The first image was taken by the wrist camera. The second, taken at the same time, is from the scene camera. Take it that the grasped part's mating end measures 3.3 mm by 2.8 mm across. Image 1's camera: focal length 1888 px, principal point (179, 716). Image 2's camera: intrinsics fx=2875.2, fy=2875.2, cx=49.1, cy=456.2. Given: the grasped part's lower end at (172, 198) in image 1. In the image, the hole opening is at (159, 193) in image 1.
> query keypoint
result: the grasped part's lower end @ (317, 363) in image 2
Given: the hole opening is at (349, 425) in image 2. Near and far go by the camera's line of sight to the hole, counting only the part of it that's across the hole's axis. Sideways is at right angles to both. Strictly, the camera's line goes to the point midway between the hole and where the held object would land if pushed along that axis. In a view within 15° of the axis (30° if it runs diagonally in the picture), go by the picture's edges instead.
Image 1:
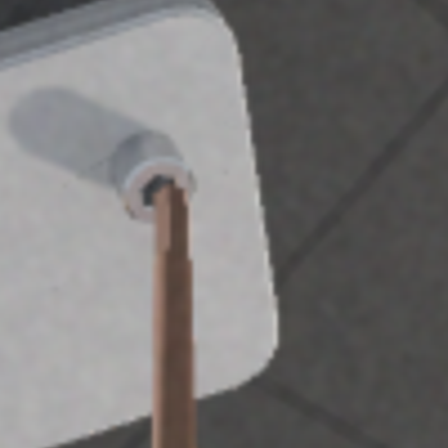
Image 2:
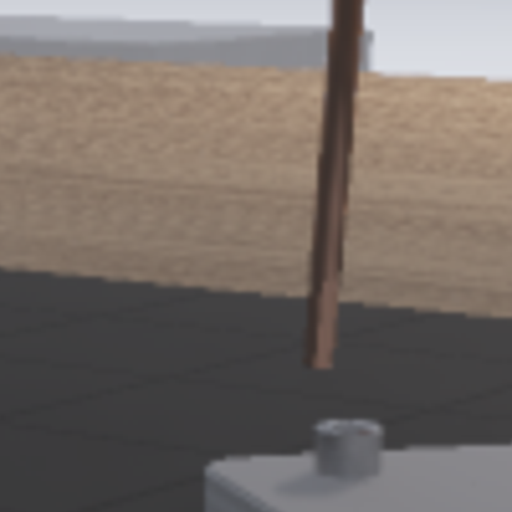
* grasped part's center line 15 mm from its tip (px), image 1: (173, 301)
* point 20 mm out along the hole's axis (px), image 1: (227, 318)
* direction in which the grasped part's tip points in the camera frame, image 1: [-0.01, -0.74, 0.67]
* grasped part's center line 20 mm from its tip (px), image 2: (332, 183)
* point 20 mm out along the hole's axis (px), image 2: (353, 233)
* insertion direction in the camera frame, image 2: [0.00, 0.98, 0.19]
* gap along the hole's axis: 7 mm
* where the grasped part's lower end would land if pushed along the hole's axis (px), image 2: (316, 427)
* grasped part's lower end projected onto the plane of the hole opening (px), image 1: (150, 159)

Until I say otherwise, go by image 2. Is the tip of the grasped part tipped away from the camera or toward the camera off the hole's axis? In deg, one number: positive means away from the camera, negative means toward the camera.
+16

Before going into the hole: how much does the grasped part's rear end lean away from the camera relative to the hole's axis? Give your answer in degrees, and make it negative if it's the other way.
-16

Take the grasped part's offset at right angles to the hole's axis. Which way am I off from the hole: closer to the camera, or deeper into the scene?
Closer to the camera.

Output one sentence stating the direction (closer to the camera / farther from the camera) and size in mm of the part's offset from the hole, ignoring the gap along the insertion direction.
The part is 1 mm closer to the camera.

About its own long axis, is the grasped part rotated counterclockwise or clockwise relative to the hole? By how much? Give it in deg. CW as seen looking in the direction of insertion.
Hard to tell from this view: somewhere between 8° clockwise and 24° counterclockwise. I'd look again from closer, or from another side.

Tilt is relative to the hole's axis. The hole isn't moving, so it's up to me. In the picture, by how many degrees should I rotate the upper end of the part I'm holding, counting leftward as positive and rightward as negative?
3°

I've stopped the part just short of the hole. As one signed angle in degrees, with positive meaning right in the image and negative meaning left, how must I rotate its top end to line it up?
-3°
